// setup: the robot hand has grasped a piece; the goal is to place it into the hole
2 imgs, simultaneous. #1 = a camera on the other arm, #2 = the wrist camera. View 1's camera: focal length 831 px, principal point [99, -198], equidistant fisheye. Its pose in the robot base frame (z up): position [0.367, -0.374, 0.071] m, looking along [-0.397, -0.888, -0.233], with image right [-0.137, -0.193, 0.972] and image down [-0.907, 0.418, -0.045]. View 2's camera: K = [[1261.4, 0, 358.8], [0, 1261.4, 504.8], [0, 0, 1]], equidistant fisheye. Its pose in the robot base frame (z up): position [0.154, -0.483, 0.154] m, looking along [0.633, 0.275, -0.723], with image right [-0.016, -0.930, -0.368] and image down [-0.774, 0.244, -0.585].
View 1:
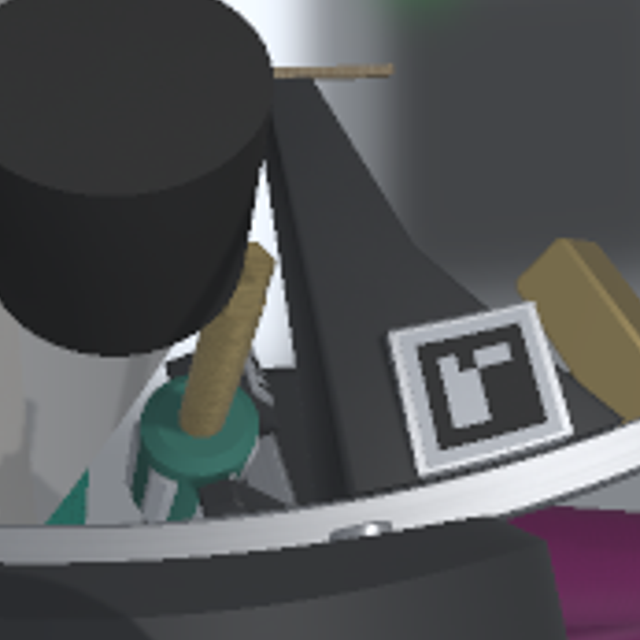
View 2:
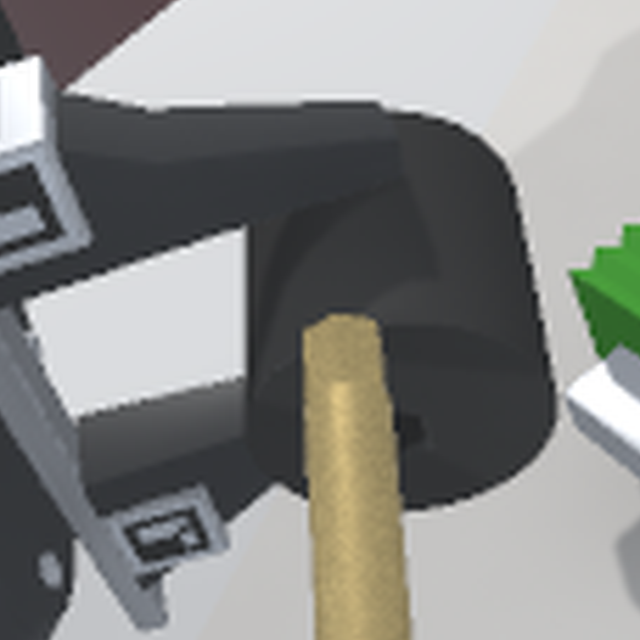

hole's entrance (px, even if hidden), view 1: [102, 257]
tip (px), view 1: [246, 261]
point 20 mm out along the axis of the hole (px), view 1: [105, 320]
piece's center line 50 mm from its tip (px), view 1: [208, 396]
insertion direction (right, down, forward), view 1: [-0.02, -0.91, -0.42]
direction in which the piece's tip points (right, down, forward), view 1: [0.02, -0.91, -0.42]
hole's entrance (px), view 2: [388, 439]
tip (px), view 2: [342, 335]
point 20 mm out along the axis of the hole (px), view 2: [400, 577]
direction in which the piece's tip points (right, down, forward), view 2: [-0.06, -0.86, 0.51]
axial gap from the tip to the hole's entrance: 0.3 mm
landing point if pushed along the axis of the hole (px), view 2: [342, 332]
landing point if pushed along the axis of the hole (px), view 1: [247, 260]
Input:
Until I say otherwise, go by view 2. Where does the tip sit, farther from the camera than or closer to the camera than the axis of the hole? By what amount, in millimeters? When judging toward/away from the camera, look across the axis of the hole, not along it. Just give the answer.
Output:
closer, 21.2 mm
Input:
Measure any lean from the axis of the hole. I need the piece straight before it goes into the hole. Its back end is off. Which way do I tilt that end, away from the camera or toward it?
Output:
Toward the camera.
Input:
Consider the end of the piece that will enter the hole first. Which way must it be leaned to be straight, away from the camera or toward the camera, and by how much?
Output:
Away from the camera, 2°
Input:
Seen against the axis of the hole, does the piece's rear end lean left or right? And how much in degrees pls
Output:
0°
